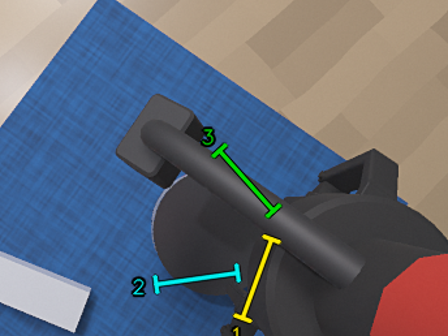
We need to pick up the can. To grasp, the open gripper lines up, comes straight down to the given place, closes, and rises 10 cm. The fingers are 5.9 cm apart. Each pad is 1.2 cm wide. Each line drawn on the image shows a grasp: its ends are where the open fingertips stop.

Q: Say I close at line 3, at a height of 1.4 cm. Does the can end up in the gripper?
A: No
